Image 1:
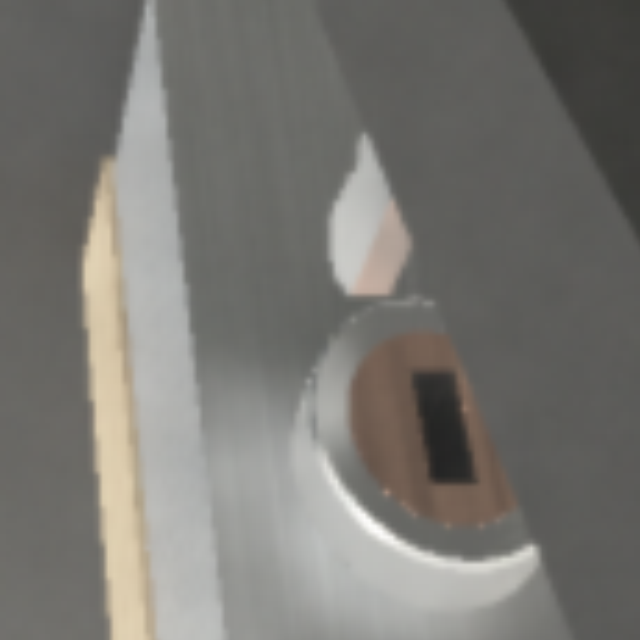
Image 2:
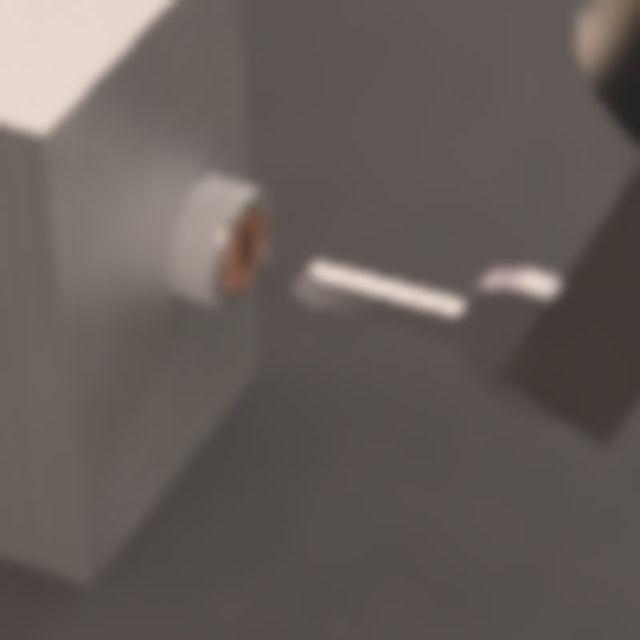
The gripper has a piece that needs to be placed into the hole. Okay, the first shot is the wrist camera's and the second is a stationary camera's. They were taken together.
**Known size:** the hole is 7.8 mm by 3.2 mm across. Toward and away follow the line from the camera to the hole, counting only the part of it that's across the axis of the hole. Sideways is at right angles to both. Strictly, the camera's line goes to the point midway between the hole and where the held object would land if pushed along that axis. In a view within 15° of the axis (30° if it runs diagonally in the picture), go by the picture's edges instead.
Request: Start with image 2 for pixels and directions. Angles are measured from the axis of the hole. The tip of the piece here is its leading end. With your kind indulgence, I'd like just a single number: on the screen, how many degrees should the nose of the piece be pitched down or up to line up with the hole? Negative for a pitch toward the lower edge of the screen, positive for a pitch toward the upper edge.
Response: +2°

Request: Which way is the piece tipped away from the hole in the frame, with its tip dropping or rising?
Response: dropping

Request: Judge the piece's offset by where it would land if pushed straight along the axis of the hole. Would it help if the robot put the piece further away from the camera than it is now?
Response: No

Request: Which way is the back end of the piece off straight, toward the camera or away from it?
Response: Toward the camera, by 2°.

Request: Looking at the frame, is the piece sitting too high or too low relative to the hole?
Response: Too low

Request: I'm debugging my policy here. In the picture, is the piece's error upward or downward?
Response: Downward

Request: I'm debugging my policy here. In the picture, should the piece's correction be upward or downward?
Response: Upward
